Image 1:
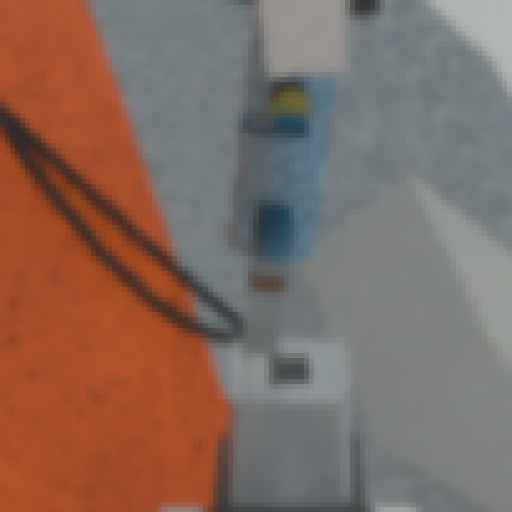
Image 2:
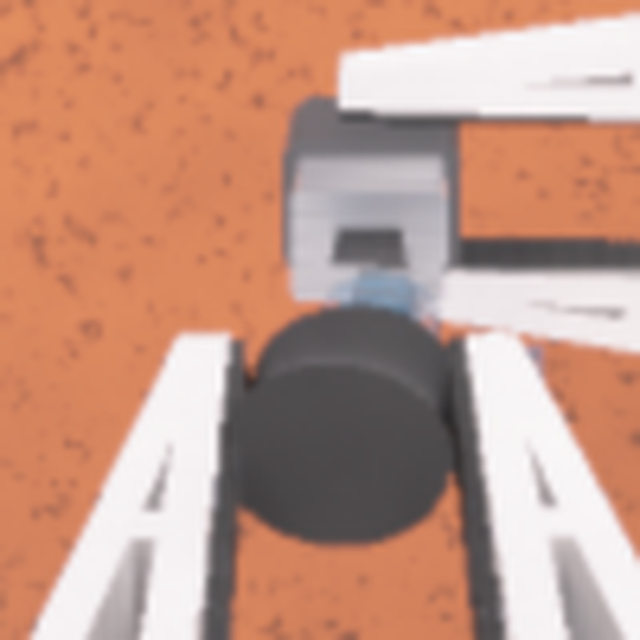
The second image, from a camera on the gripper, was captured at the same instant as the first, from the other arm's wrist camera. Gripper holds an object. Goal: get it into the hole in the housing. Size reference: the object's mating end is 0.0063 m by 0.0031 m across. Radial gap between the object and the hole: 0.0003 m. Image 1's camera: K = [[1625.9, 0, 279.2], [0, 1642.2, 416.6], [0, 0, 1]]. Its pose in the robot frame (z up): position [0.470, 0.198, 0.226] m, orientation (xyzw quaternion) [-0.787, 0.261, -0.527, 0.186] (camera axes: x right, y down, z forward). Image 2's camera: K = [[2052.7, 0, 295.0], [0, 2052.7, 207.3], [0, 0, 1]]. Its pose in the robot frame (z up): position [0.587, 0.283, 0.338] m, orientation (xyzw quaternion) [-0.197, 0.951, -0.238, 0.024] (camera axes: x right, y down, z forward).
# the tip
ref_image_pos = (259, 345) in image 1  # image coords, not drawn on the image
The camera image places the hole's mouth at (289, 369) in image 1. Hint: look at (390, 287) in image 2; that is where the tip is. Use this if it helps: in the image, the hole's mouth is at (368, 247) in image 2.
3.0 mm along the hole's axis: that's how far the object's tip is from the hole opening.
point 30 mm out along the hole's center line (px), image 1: (290, 24)
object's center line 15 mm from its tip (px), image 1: (280, 174)
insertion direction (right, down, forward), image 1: [0.00, 0.91, 0.42]
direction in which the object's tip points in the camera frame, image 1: [-0.12, 0.93, 0.36]
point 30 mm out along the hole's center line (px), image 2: (359, 389)
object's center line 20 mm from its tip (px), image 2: (368, 353)
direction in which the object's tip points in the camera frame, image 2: [0.13, -0.22, 0.97]
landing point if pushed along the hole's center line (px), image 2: (390, 274)
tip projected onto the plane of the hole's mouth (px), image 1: (259, 378)
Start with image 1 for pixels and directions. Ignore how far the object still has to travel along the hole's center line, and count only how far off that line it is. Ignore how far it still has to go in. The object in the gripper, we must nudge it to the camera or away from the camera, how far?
Away from the camera, 1.9 mm.
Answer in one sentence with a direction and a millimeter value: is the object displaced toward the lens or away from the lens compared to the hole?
It is displaced 1.9 mm toward the lens.
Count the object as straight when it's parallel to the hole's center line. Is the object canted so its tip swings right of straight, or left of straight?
Left
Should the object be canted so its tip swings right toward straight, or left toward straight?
Right
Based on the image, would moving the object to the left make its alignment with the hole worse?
Yes
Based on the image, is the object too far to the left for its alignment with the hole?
Yes
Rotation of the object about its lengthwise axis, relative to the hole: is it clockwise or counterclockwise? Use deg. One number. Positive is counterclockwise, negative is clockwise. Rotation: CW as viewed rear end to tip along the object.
0
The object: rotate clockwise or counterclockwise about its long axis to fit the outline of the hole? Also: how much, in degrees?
0 deg
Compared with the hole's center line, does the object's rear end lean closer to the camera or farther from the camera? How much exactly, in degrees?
4 deg farther
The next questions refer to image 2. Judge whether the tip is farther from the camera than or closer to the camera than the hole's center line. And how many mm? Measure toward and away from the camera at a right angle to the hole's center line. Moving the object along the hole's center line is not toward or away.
2.5 mm farther
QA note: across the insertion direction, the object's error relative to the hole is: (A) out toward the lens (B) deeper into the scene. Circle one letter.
B
